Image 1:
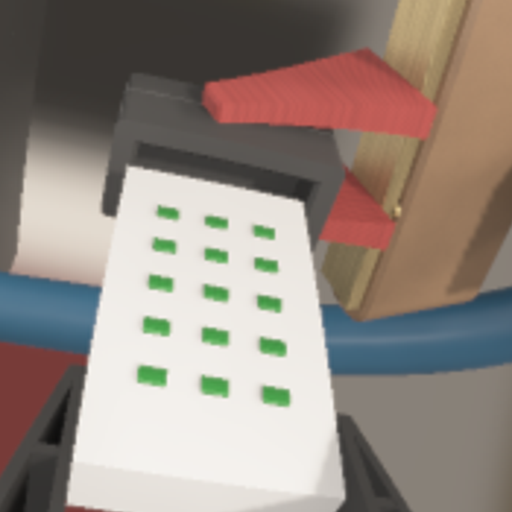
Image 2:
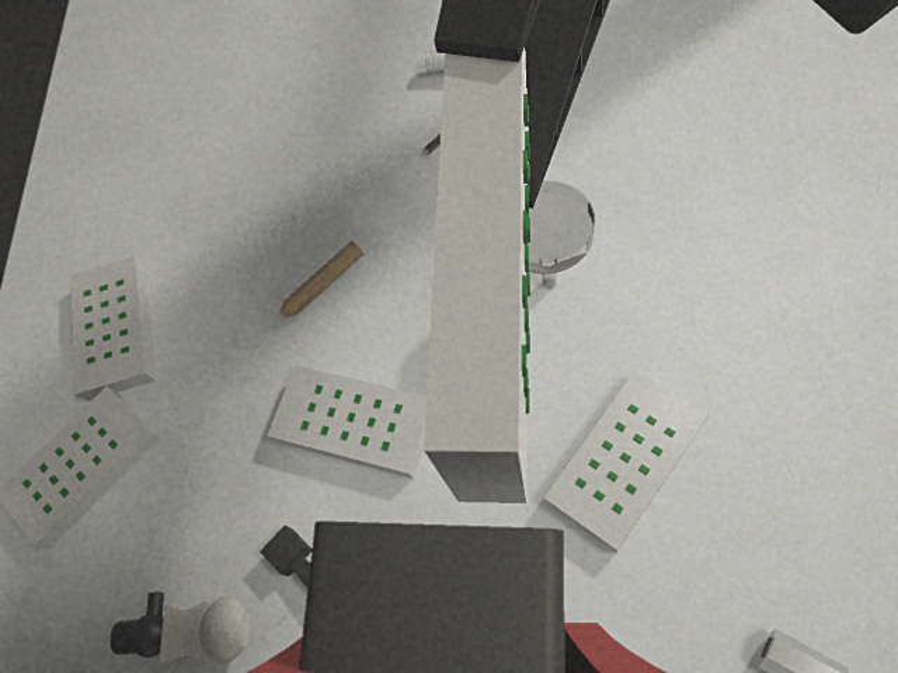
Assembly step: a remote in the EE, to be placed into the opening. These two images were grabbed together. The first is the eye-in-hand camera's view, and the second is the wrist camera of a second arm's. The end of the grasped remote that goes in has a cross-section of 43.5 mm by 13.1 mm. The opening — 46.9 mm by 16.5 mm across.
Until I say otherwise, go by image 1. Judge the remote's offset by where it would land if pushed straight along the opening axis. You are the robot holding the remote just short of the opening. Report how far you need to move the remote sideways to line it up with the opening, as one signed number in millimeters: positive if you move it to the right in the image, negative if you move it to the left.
+2.6 mm
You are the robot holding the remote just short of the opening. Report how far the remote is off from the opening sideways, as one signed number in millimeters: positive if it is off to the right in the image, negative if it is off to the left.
-2.6 mm
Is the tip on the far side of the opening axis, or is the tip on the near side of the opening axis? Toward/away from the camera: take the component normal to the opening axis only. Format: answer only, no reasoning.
Near side
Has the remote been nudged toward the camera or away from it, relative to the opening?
Toward it
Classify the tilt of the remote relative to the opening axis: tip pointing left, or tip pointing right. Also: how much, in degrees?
0°
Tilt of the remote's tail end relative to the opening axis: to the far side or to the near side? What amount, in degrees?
0°
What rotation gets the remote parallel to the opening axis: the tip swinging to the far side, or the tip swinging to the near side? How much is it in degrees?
0°
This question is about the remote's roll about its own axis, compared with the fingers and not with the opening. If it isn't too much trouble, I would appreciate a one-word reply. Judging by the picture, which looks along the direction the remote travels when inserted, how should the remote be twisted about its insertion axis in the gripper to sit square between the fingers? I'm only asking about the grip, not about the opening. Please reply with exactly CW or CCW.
CW
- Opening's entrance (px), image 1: (220, 191)
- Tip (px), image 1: (210, 204)
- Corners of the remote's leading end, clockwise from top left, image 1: (127, 165), (302, 201), (286, 242), (119, 209)
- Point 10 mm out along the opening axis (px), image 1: (220, 212)
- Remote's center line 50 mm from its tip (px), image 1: (207, 349)
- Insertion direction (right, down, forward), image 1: [0.01, -0.73, 0.68]
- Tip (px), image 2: (483, 481)
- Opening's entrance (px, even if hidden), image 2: (463, 550)
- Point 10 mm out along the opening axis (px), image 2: (466, 486)
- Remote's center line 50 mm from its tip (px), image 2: (489, 214)
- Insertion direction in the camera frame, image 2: [-0.05, 0.93, -0.36]
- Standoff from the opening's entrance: 11.5 mm
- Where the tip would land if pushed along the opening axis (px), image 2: (480, 553)
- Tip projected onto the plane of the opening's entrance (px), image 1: (210, 181)
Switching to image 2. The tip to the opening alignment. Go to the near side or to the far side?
Near side
